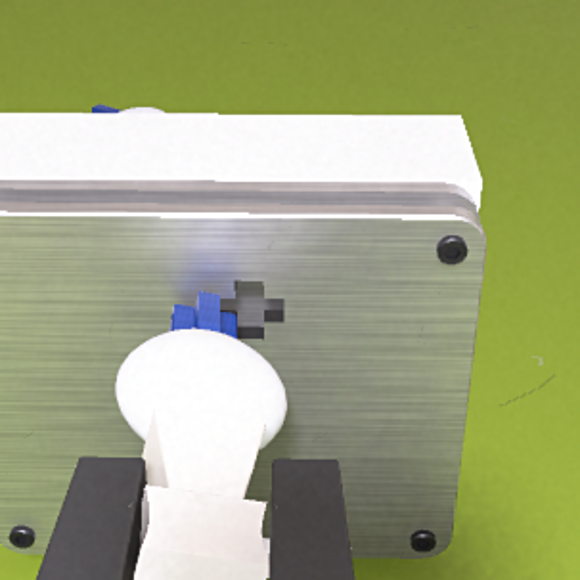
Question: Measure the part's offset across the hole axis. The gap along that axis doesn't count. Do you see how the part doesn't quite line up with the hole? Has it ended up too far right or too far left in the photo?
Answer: It's ended up too far left.
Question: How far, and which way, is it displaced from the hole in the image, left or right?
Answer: 7.3 mm left
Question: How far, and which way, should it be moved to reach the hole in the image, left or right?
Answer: 7.3 mm right
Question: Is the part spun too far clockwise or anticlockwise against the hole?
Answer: clockwise
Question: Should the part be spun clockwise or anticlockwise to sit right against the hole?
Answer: anticlockwise
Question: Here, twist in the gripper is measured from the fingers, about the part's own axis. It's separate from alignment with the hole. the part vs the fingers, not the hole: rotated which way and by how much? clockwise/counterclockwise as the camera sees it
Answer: clockwise, 14°
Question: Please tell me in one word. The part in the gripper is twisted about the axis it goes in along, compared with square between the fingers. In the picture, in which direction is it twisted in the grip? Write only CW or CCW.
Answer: CW
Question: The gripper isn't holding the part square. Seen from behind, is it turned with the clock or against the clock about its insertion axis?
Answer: It's turned with the clock.
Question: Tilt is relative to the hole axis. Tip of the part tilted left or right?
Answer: Left
